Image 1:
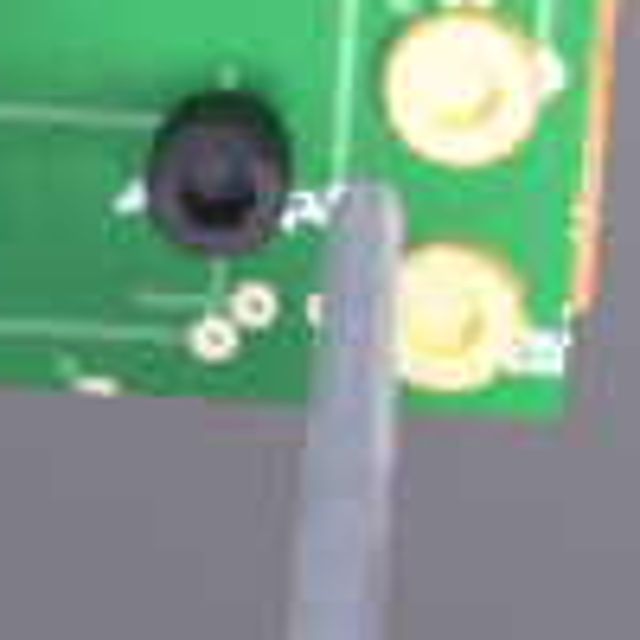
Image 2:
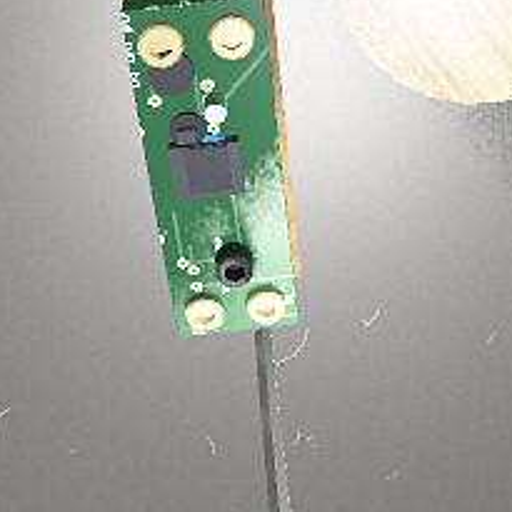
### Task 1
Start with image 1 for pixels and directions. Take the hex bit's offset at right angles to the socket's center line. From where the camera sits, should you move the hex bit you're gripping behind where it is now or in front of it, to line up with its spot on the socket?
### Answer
Behind
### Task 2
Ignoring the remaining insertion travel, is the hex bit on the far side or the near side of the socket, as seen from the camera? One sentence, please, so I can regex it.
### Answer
It is on the near side.
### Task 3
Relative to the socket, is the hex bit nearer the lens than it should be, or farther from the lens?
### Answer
Nearer
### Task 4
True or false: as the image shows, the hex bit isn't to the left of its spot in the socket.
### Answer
True
